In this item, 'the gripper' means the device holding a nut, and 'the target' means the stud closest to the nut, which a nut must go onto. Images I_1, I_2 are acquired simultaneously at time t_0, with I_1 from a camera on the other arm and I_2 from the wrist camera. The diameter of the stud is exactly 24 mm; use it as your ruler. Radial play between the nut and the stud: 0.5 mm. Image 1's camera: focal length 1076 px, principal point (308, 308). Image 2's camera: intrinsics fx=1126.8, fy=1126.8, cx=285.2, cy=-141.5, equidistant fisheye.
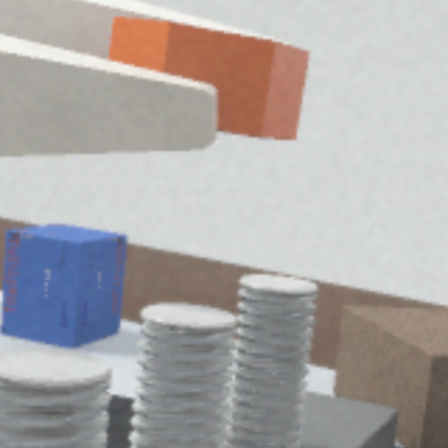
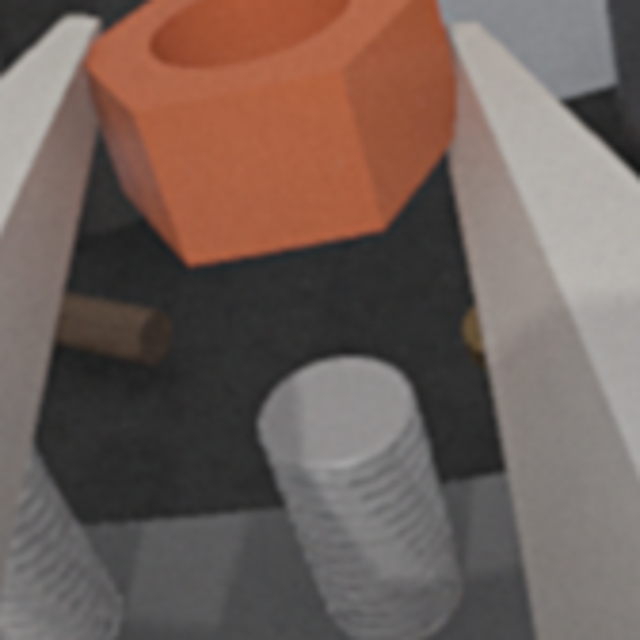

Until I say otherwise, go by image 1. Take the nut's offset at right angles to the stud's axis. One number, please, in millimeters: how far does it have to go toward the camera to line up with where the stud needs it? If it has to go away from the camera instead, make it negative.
-4 mm
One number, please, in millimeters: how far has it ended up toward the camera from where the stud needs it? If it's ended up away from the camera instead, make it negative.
+4 mm
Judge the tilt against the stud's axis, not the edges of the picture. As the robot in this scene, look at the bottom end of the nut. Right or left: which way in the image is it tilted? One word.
left
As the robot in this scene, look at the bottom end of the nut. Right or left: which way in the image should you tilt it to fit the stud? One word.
right
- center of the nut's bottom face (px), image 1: (200, 125)
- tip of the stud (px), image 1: (190, 313)
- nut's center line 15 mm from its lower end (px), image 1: (210, 58)
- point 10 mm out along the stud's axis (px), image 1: (194, 272)
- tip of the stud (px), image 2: (335, 408)
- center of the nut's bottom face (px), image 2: (292, 162)
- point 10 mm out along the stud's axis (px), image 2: (320, 361)
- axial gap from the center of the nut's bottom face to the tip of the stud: 44 mm
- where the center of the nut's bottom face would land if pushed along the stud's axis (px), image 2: (363, 404)
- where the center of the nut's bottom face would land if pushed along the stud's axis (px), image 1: (182, 316)
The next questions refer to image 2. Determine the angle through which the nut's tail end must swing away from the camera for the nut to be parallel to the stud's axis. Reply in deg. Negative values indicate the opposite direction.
-3
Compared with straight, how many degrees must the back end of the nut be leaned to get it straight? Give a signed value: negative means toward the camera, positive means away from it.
-3°
